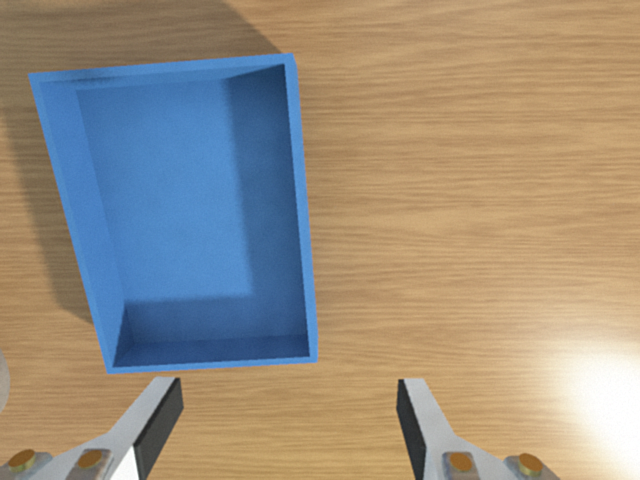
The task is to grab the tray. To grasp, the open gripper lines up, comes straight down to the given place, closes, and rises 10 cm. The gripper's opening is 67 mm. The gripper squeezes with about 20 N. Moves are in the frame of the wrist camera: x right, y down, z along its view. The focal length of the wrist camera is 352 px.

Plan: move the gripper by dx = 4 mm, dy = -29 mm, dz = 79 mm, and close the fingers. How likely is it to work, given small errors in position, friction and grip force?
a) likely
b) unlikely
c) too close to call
c
